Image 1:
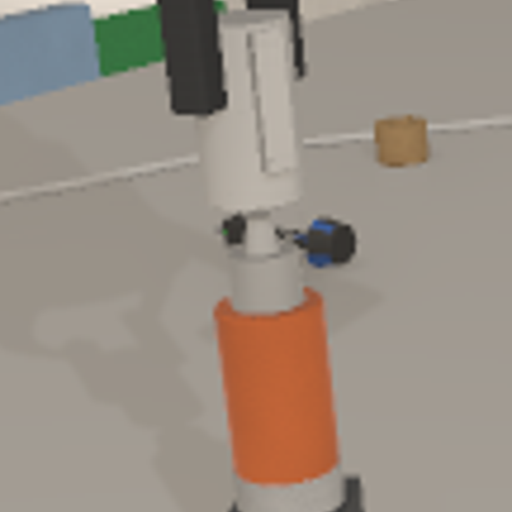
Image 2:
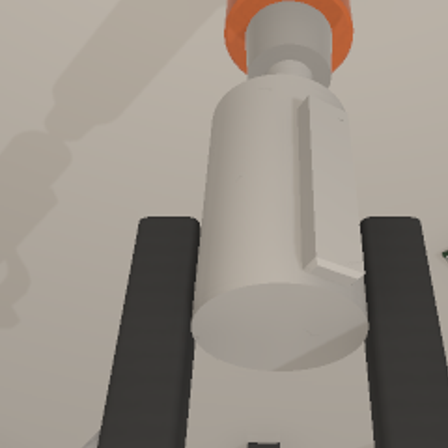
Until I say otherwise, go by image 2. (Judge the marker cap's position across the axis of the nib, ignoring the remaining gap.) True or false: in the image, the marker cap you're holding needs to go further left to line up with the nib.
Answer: False

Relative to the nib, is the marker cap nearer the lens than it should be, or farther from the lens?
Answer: Farther

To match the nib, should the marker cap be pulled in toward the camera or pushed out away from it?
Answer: Pulled in

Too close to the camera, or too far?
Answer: Too far.
